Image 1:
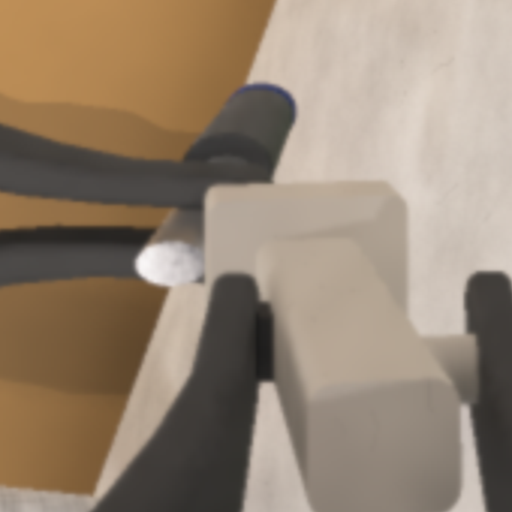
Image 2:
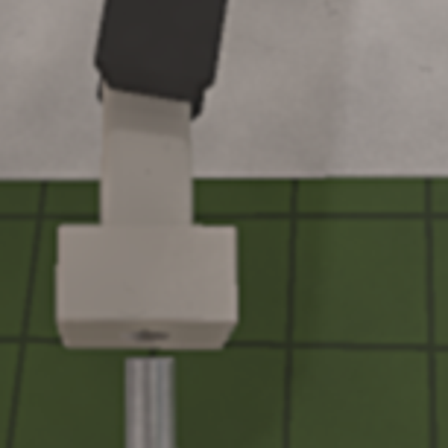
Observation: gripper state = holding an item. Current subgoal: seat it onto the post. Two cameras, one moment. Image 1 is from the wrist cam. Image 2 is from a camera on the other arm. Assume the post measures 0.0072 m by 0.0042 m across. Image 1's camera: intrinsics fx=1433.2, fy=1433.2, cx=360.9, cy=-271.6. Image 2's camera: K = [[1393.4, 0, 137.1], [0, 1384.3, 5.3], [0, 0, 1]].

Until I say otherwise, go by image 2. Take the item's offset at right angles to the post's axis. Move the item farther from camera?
No
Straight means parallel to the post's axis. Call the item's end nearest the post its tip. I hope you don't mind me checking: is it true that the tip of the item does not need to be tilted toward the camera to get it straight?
Yes
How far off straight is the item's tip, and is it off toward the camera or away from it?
9°, toward the camera
